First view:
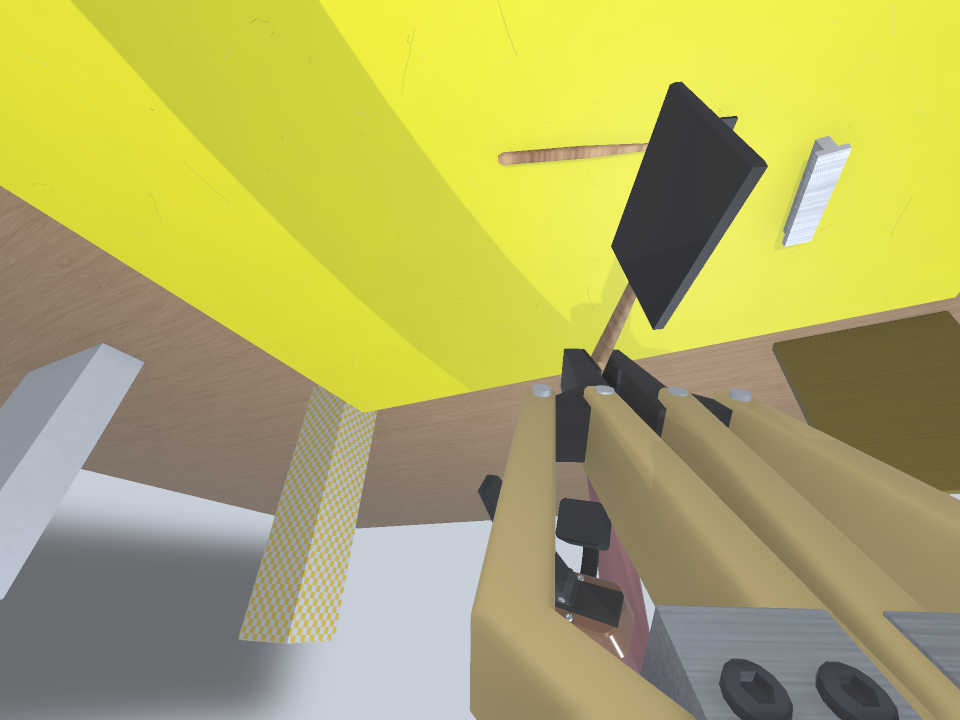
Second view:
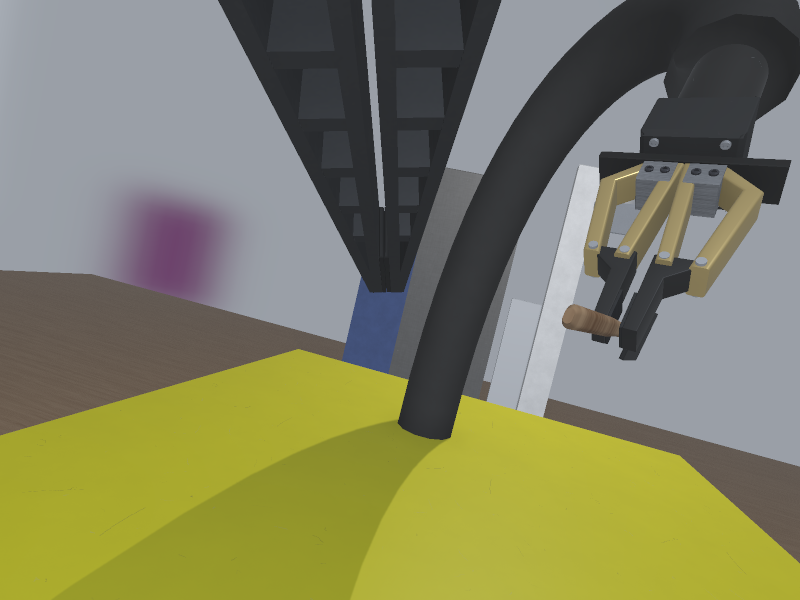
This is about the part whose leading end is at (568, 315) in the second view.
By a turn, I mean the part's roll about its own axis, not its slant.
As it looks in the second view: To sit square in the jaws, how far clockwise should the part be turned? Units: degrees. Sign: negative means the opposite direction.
-9
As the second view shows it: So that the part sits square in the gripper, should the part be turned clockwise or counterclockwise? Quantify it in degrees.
counterclockwise, 9 degrees
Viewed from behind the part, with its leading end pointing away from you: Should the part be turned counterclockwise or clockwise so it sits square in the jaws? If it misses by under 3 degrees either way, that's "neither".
clockwise
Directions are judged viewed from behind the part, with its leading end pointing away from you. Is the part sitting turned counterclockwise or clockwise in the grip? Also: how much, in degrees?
counterclockwise, 9 degrees
